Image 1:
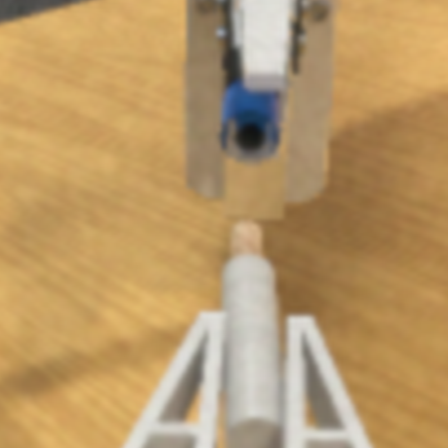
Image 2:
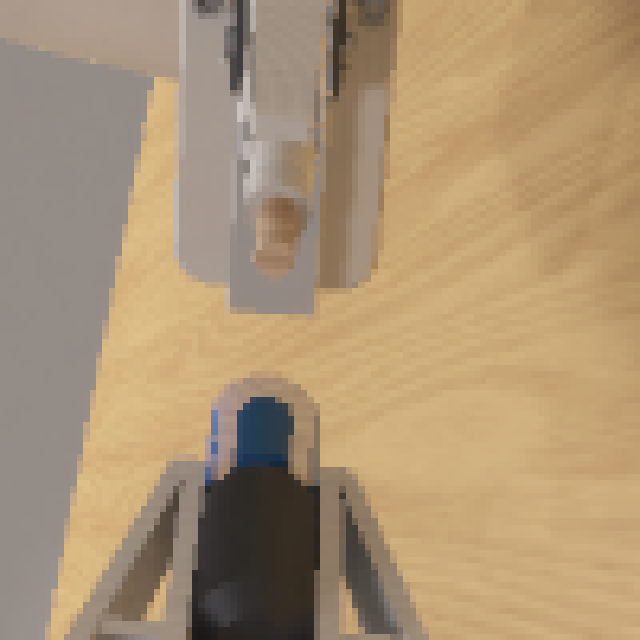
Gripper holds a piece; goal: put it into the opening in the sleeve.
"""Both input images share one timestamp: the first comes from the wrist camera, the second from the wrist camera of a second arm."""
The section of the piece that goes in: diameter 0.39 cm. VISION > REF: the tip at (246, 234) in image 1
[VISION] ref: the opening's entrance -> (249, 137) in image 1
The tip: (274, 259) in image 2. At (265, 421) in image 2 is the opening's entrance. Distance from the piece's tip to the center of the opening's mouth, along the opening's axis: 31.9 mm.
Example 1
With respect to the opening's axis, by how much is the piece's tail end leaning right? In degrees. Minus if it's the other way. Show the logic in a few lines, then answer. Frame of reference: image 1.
Tip at (246, 234)
30 mm back along its center line: (251, 357)
If it were straight, that would be at (241, 356)
The difference has a component of 10.1 px right
At about 9.16 px/mm, that's 10.1 / 9.16 = 1.1 mm
Its tail end leans asin(1.1 / 30) = 2° that way, so its tip points left
Answer: +2
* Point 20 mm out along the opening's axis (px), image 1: (247, 195)
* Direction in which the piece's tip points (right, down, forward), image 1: [-0.06, -0.48, 0.88]
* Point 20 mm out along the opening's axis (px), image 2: (271, 314)
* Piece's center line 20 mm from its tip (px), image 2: (279, 185)
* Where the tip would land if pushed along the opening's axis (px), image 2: (264, 421)
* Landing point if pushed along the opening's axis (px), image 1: (249, 137)
